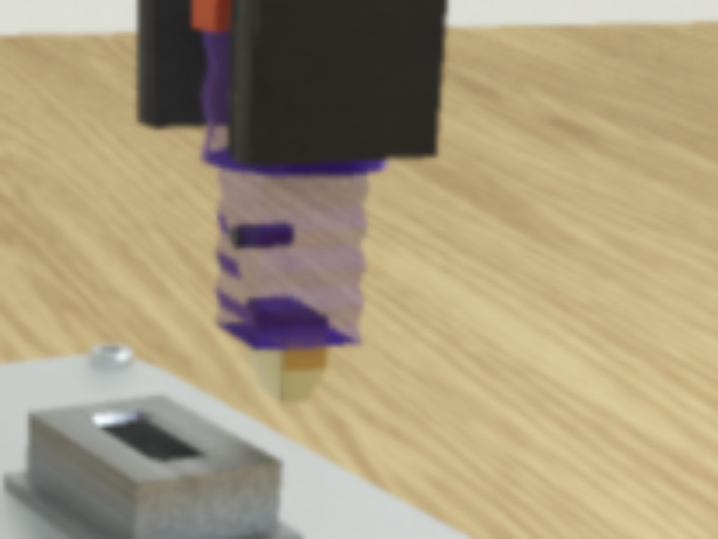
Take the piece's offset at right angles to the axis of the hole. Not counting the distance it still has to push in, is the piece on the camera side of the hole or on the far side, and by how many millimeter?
On the far side, 7.7 mm.
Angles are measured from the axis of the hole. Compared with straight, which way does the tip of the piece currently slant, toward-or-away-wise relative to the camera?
Toward the camera
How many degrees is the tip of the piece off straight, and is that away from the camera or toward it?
4°, toward the camera
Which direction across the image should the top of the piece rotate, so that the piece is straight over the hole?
Right
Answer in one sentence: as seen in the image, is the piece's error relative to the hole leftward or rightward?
Its error is rightward.
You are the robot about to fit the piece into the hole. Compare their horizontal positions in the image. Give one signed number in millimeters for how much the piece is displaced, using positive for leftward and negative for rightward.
-14.4 mm
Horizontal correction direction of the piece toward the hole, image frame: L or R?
L
